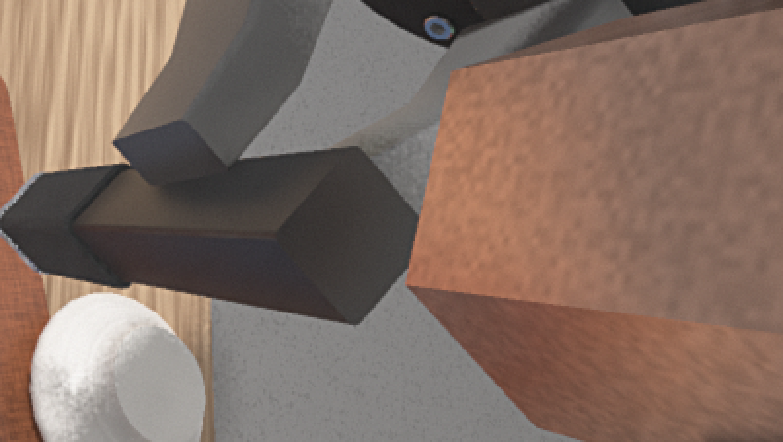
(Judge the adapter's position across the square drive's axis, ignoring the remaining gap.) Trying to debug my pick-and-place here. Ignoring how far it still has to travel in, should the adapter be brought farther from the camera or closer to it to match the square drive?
Closer

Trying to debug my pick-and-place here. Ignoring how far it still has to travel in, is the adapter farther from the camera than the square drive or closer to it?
Farther

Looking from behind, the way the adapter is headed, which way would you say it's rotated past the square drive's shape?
Clockwise.

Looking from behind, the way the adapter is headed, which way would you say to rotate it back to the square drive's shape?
Counterclockwise.

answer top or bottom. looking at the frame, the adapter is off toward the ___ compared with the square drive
top

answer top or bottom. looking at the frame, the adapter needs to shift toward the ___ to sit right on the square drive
bottom

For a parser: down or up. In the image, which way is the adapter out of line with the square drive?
up
